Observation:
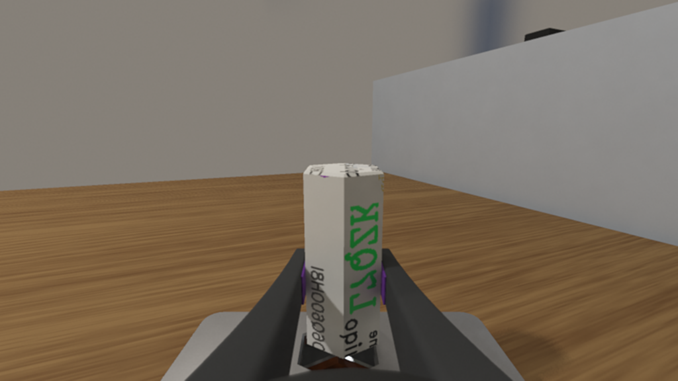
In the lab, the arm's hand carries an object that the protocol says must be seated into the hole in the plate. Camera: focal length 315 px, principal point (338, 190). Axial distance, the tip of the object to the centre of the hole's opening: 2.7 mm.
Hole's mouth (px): (338, 347)
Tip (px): (342, 332)
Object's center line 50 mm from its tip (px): (343, 239)
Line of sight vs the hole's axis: 51.9°
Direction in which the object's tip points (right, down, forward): [0.00, 0.98, 0.20]
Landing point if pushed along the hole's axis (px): (342, 337)

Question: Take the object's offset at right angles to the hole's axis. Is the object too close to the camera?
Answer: No.

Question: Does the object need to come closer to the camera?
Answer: Yes.

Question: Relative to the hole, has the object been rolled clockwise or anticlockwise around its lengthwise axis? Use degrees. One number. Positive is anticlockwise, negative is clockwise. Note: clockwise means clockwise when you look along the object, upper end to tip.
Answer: 0.0
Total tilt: 0.0°
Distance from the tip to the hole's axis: 8.1 mm
